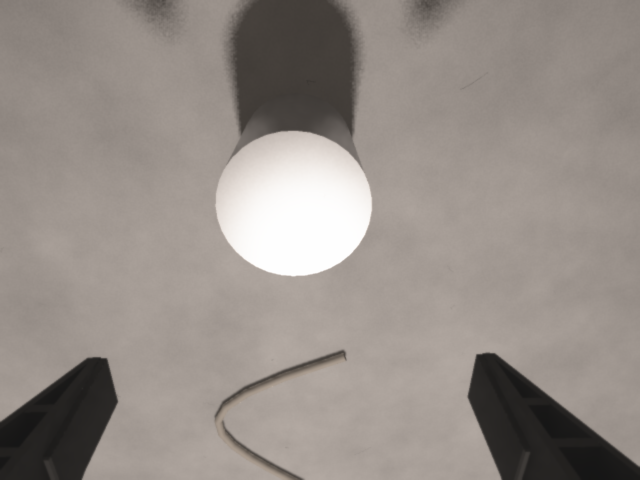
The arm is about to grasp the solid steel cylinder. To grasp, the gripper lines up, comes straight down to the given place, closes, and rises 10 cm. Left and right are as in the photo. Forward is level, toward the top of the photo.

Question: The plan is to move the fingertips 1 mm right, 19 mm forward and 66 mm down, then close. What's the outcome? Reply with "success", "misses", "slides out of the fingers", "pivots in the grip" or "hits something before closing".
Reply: success

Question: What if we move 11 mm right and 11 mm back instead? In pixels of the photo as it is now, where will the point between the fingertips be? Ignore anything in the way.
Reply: [340, 411]

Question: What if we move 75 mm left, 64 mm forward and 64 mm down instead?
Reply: [34, 57]
